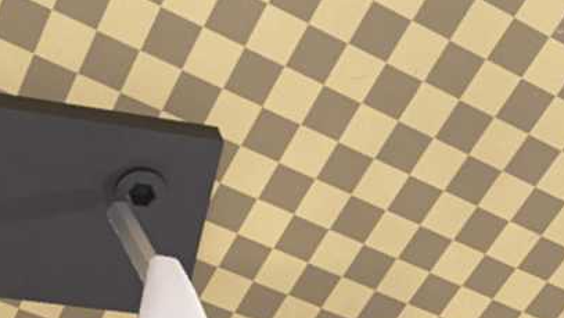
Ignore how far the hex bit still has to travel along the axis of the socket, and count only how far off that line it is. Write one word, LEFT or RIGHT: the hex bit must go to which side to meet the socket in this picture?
RIGHT
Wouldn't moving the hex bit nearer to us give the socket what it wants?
Yes
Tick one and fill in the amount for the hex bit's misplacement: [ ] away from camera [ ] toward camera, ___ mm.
Away from camera, 1.3 mm
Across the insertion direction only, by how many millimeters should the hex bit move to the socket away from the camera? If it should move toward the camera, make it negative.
-1.3 mm
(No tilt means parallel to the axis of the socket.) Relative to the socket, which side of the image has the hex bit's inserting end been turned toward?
Left
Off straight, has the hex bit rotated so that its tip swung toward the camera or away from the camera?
Toward the camera
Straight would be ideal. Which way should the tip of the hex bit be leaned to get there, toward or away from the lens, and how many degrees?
Away from the lens, 11.4°
